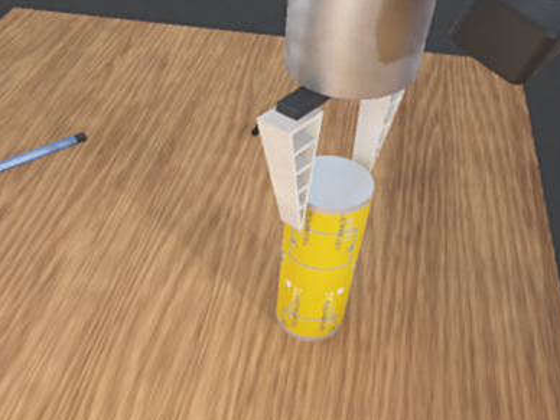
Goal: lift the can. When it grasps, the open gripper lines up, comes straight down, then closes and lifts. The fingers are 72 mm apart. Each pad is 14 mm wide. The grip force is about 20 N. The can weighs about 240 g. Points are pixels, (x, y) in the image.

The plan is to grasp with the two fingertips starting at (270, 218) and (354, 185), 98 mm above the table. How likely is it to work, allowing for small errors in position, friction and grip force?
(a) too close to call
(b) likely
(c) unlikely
c
